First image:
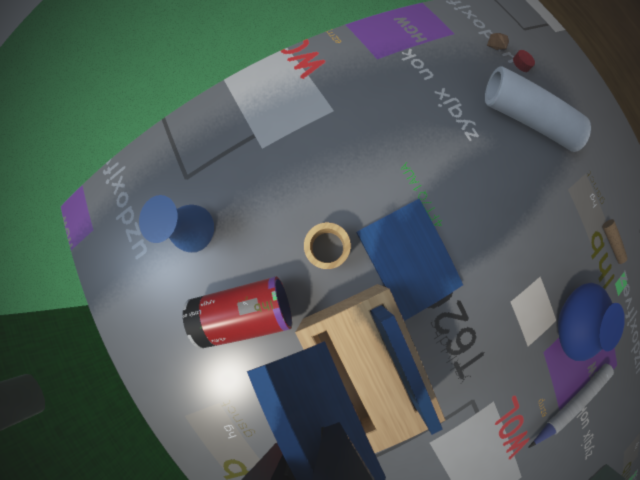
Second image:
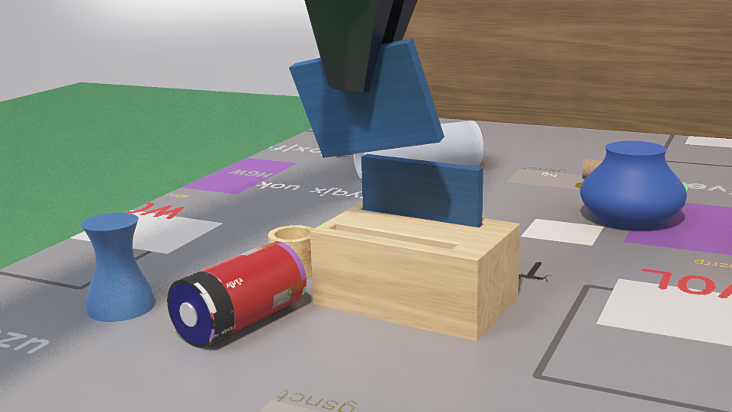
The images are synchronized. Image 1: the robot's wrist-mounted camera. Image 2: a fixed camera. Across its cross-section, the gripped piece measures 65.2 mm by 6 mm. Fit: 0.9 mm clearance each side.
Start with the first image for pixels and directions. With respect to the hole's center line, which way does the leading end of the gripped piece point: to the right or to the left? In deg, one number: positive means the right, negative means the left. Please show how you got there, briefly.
Leading end at x=350, y=416
30 mm back along its center line: x=327, y=450
If it were straight, that would be at x=354, y=460
The difference has a component of 26.6 px to the left
At about 3.31 px/mm, that's 26.6 / 3.31 = 8.0 mm
Its back end leans asin(8.0 / 30) = 15° that way, so its leading end points to the right
=> 15
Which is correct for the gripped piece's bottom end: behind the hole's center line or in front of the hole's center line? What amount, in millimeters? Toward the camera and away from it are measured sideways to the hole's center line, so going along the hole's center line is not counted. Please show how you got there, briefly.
The first image: leading end at x=350, y=416, hole at x=346, y=387
The second image: leading end at x=381, y=148, hole at x=391, y=235
Let g be the gap along the axis, d the offset away from the first image's camera, and s the offset to the right in the first image
s ≈ 0.2 mm
In the first image it looks 12.2 mm out along the axis: 0.41 g + 0.91 d = 12.2
In the second image it looks 41.2 mm out along the axis: 0.94 g - 0.25 d + 0.24 s = 41.2
Solving: g = 42.3 mm, d = -5.6 mm
=> In front, 5.6 mm
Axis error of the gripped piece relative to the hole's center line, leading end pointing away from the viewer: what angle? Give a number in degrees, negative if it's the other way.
9
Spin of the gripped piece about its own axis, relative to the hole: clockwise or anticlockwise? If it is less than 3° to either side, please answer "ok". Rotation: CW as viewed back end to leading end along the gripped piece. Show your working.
Across its leading end, its midline runs from x=318, y=343 to x=379, y=478
Matched to the hole, that would run from x=318, y=343 to x=379, y=478
So it's rolled about 0°
=> ok
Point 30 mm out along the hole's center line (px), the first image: x=349, y=413
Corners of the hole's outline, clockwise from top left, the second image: x=327, y=227, x=336, y=223, x=458, y=243, x=451, y=248
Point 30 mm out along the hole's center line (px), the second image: x=389, y=175
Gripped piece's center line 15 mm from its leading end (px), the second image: x=371, y=119
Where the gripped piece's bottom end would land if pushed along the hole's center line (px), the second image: x=383, y=232
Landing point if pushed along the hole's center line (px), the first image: x=345, y=378
